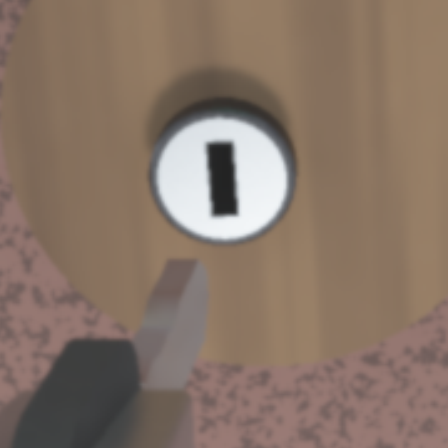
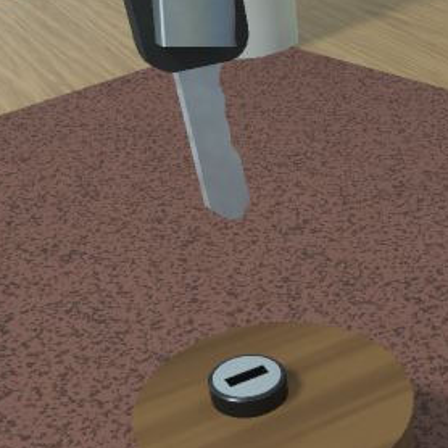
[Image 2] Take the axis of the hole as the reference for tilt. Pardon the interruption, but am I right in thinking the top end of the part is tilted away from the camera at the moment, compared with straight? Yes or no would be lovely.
Yes
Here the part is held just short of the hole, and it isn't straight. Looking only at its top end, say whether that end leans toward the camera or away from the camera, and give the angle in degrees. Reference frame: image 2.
Away from the camera, 6°
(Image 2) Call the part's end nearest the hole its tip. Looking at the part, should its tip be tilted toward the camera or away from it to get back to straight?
away
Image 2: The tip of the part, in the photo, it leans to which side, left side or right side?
right
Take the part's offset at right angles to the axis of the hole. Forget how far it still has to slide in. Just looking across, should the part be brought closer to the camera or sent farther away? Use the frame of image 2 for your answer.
closer
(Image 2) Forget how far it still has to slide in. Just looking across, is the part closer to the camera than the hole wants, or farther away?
farther away
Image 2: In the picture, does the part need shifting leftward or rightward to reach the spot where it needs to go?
It needs shifting leftward.
